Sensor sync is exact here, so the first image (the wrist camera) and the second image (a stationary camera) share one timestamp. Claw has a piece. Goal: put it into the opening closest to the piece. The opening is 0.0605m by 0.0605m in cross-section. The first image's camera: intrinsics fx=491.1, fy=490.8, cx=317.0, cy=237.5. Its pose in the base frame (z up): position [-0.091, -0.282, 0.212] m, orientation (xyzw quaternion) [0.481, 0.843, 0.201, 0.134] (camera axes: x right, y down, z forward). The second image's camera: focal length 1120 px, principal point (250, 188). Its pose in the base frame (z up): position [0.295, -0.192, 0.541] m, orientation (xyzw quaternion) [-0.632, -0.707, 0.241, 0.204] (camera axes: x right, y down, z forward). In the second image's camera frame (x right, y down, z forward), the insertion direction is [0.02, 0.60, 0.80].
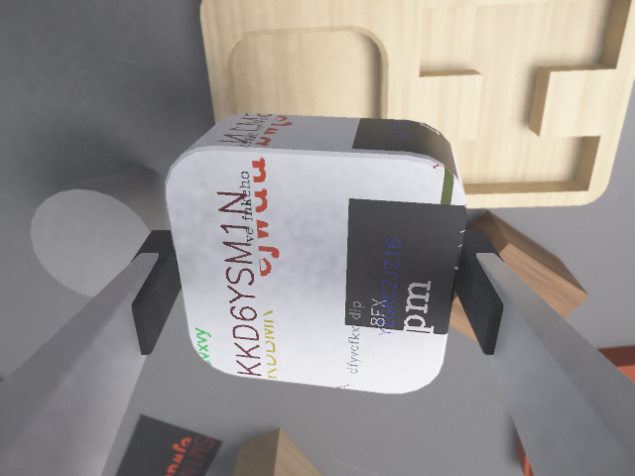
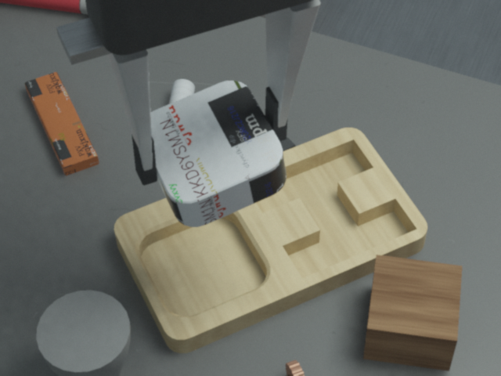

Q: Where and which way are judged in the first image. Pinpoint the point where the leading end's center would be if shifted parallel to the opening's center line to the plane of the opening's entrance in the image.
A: (329, 133)

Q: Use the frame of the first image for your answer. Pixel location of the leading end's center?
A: (325, 232)

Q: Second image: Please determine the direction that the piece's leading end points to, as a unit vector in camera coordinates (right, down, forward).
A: [0.12, 0.53, 0.84]

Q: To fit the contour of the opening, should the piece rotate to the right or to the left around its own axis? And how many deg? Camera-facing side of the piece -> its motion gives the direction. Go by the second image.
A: 3° right

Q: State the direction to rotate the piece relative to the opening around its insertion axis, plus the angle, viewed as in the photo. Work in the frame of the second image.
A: counterclockwise, 3°

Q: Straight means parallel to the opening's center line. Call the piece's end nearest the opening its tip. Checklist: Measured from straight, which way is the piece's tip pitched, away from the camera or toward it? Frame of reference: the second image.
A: The tip is pitched 4° away from the camera.

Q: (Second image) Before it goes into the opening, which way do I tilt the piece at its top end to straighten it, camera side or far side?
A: Far side

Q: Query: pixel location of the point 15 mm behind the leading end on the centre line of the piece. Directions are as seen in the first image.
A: (316, 264)

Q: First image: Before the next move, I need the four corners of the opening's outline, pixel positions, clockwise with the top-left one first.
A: (222, 37), (384, 29), (381, 182), (241, 187)

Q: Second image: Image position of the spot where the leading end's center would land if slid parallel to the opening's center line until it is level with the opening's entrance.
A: (222, 263)

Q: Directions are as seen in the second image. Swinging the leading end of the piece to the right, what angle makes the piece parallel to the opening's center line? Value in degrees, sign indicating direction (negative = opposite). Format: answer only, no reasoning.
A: -6

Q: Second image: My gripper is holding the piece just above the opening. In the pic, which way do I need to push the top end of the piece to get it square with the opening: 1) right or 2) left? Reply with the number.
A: 1

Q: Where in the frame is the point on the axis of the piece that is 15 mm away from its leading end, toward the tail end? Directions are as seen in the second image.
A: (211, 148)

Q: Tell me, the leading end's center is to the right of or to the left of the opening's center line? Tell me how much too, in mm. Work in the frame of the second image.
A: 11 mm right

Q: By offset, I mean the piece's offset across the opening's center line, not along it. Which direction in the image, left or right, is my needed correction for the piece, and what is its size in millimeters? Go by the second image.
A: Left, 11 mm

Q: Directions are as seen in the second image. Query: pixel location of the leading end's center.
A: (216, 165)

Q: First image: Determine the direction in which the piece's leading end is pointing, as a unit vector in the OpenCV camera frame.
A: [0.16, -0.49, 0.86]

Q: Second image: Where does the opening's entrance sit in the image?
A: (202, 258)

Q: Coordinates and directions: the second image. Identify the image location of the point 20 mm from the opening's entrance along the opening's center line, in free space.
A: (200, 238)

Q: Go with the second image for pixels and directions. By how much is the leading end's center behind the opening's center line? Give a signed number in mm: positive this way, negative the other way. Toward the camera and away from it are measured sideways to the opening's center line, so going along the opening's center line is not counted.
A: -4

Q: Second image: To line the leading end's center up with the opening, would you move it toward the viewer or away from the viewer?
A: Away

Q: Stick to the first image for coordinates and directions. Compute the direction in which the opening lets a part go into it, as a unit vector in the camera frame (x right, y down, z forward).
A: [0.03, -0.47, 0.88]

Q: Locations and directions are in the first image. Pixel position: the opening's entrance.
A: (306, 114)

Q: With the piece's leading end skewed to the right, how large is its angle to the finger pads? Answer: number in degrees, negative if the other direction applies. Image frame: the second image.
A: +9

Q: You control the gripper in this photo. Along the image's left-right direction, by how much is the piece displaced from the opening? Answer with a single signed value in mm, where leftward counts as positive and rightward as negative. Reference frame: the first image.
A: -9 mm

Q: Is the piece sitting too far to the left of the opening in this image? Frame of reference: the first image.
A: No

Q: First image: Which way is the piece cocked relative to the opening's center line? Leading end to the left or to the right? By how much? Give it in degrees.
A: 7° right
